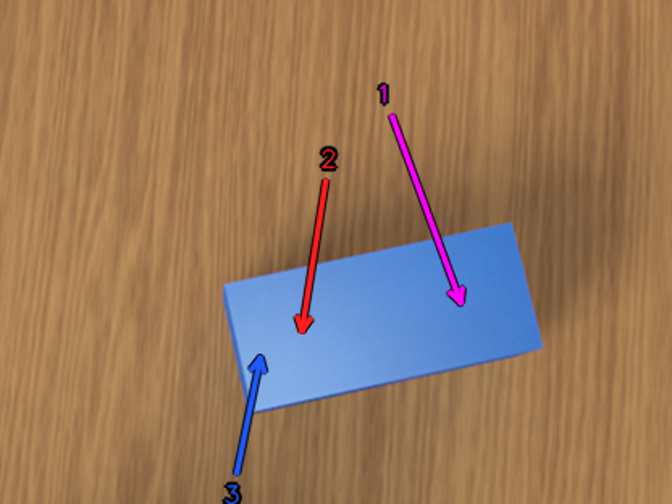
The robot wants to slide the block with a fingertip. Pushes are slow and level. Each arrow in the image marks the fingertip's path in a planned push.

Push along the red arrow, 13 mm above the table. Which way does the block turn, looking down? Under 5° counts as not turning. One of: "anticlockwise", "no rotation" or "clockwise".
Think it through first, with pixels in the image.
The push goes from (325, 180) to (301, 330).
In the image, it goes mostly down.
The center of mass is at (375, 322).
The push's line passes left of the center of mass.
Pushing down, left of the center of mass, turns it counterclockwise.
Answer: anticlockwise
